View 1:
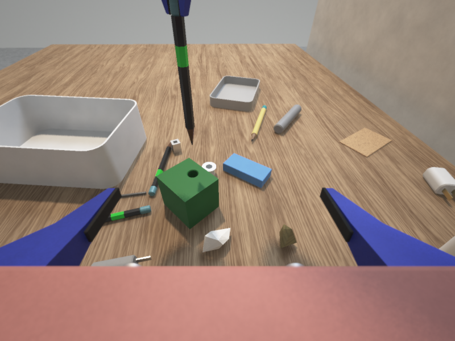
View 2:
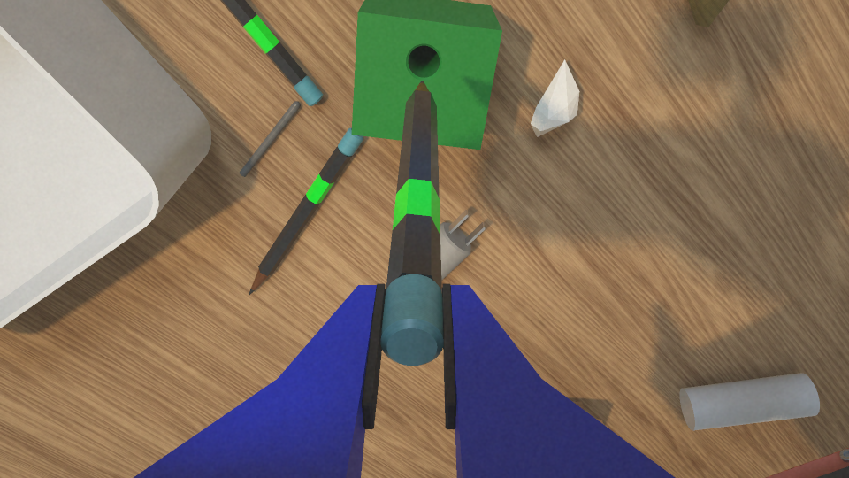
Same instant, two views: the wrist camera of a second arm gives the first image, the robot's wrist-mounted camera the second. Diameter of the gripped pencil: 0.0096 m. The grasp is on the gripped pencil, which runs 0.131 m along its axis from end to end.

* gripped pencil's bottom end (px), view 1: [192, 144]
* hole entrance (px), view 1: [192, 173]
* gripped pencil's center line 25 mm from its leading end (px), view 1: [190, 125]
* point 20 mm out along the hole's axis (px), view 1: [191, 161]
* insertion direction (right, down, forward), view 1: [-0.02, 0.73, 0.69]
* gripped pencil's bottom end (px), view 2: [422, 81]
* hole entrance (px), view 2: [423, 62]
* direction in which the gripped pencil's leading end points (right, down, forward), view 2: [0.00, -0.54, 0.84]
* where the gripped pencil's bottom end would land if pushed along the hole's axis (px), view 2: [424, 51]
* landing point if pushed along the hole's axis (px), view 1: [195, 171]
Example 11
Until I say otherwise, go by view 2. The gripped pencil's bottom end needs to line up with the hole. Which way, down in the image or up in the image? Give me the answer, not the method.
down
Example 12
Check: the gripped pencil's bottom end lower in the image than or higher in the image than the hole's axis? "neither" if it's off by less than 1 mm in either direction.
higher
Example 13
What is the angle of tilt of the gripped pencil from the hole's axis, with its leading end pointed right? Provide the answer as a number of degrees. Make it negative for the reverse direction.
0
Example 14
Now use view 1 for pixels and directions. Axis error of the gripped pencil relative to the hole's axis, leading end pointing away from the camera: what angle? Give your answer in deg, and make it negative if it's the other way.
0
